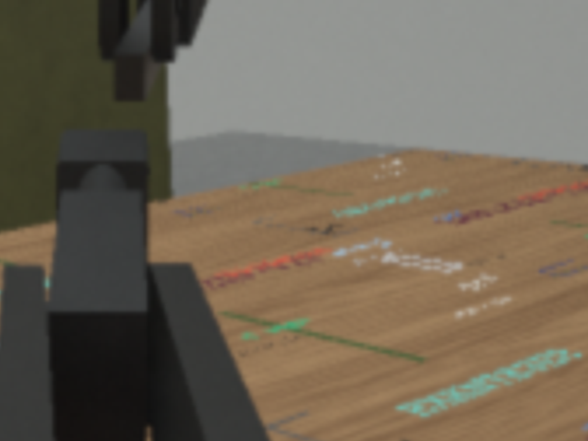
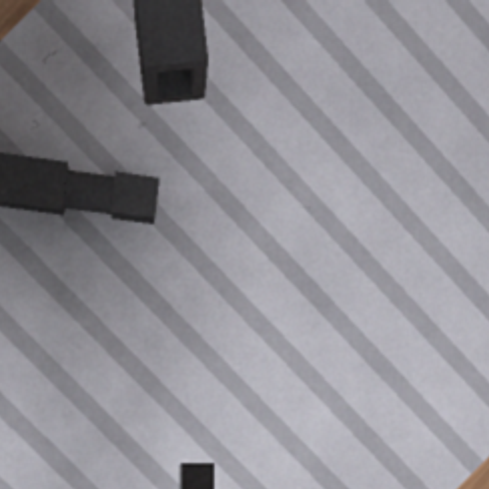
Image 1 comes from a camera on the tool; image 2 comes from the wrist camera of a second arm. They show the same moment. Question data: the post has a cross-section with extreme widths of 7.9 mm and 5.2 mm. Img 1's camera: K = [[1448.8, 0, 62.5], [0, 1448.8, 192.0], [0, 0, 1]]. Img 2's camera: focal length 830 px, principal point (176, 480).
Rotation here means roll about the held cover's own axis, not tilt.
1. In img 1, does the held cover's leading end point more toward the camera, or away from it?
Away

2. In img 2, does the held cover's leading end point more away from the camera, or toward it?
Toward

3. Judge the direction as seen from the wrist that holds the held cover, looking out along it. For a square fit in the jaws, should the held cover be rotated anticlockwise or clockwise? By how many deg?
0.3° clockwise
